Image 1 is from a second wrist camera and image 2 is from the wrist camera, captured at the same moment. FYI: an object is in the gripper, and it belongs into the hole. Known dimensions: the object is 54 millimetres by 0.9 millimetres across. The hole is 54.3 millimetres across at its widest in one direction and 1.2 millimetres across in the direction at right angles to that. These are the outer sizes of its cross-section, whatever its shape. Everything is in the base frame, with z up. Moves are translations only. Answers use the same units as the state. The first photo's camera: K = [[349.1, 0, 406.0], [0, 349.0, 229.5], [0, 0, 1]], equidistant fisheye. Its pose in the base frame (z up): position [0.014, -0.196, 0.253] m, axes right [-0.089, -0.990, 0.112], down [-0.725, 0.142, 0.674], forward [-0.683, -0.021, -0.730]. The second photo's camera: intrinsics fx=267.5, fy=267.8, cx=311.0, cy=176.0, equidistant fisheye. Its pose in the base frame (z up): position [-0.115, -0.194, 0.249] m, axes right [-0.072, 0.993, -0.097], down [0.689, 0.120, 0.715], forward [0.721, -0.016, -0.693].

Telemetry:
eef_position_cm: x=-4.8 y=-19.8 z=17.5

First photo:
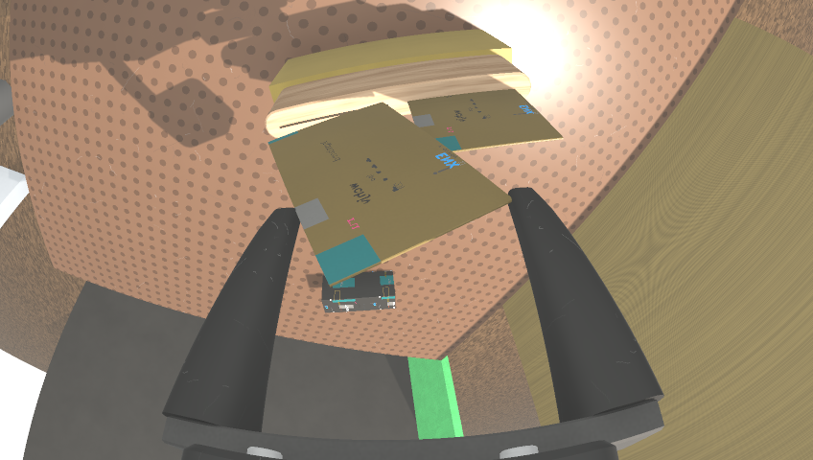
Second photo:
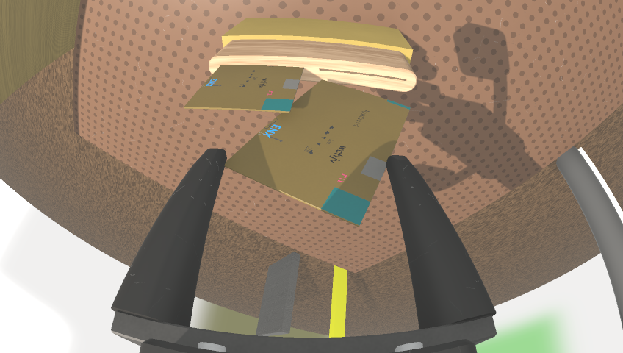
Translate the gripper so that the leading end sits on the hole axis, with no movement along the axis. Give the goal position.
x=-5.3 y=-19.8 z=17.5
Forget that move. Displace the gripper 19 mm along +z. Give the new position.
x=-4.8 y=-19.8 z=19.4
